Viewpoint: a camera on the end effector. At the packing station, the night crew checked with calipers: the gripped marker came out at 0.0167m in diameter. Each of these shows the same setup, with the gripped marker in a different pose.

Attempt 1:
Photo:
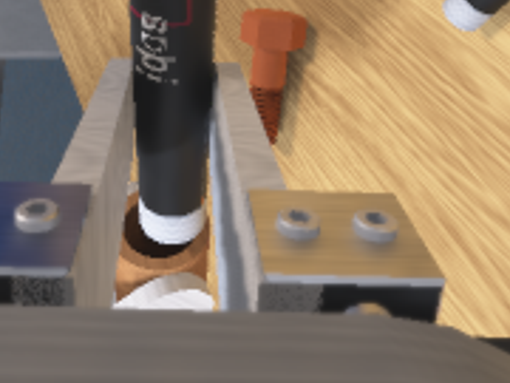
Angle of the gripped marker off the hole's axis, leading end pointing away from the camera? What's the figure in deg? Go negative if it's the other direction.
0.0
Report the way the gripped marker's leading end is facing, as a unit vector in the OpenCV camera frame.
[-0.02, 0.76, 0.65]

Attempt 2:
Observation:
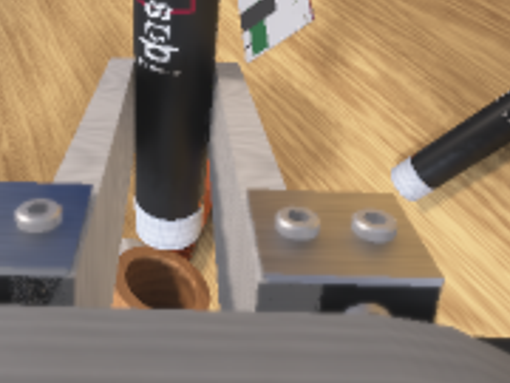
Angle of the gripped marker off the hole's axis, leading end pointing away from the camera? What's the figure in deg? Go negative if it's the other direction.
+16.8
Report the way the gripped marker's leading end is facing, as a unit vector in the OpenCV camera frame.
[-0.05, 0.80, 0.59]

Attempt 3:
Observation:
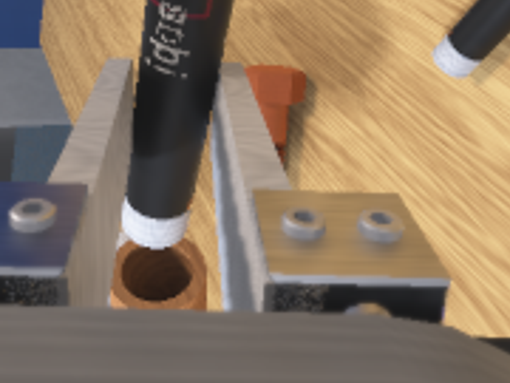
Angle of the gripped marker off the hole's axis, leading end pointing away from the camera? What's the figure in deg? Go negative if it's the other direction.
+3.2
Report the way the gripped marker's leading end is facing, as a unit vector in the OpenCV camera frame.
[-0.14, 0.79, 0.60]

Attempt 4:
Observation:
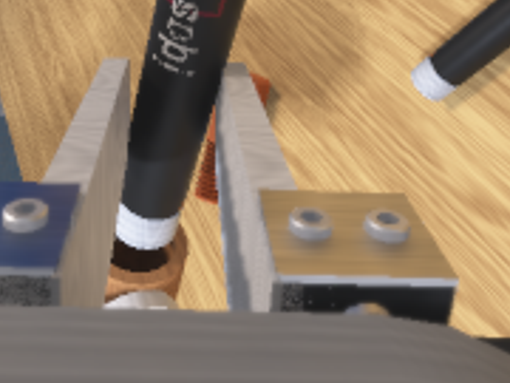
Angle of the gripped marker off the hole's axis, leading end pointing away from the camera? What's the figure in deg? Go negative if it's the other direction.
+2.2
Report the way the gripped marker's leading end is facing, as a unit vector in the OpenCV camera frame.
[-0.21, 0.79, 0.57]

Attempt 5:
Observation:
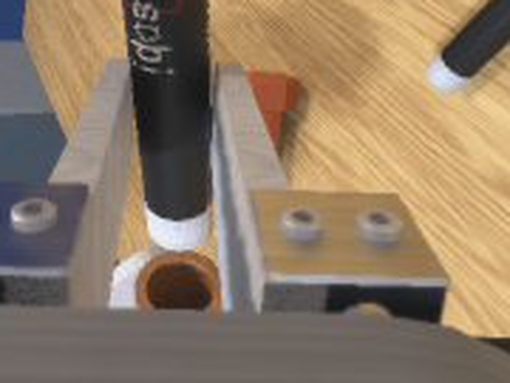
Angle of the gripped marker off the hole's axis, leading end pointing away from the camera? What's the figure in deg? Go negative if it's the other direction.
-0.1
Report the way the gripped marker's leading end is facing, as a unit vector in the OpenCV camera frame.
[0.03, 0.81, 0.59]
